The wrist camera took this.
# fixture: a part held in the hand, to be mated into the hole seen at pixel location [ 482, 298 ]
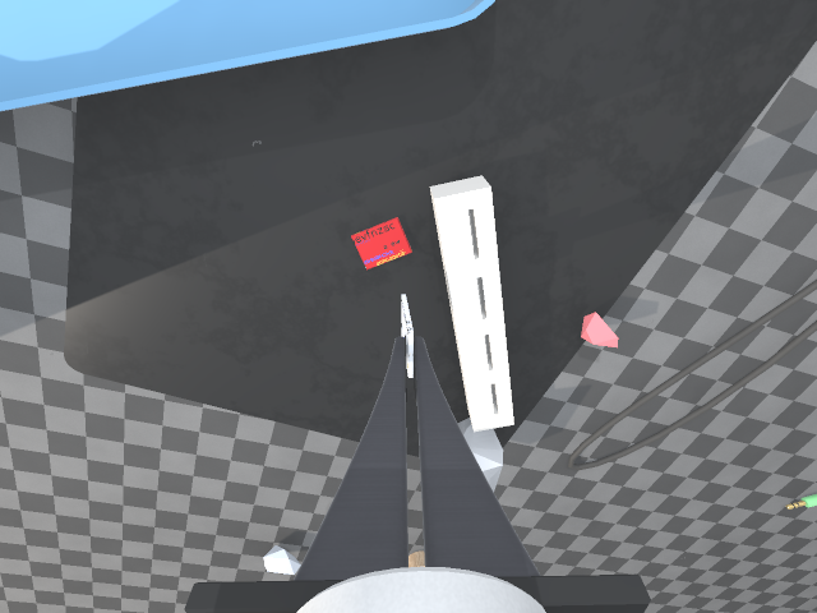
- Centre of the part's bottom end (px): [403, 316]
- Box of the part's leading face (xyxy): [401, 294, 405, 336]
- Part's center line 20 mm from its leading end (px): [407, 339]
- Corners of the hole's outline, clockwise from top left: [476, 277], [481, 276], [487, 318], [482, 319]
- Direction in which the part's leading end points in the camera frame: [-0.11, -0.50, 0.86]
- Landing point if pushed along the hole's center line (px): [403, 309]
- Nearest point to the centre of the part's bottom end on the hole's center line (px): [484, 305]

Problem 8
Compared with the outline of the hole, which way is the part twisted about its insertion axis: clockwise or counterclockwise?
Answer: It's twisted clockwise.

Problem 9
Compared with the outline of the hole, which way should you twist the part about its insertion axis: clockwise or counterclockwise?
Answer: Twist it counterclockwise.
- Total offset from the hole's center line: 39.4 mm
